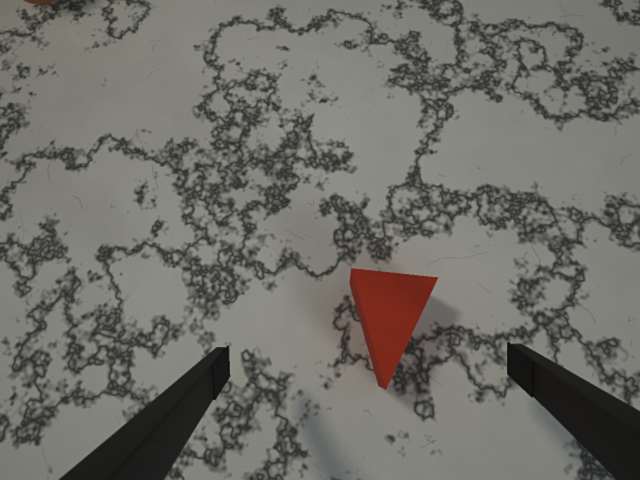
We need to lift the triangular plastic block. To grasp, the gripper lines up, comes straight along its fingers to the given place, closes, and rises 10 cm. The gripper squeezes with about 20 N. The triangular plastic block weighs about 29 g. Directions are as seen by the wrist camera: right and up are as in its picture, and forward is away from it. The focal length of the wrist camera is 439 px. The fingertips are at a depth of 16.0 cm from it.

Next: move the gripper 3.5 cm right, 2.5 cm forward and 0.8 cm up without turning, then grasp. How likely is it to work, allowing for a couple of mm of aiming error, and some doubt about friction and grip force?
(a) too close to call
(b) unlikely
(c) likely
a

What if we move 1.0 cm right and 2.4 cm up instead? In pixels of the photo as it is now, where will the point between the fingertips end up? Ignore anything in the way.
(393, 294)

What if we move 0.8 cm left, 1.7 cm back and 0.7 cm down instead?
(349, 395)

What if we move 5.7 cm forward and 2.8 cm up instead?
(354, 271)

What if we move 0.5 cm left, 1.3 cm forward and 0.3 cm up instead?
(349, 341)
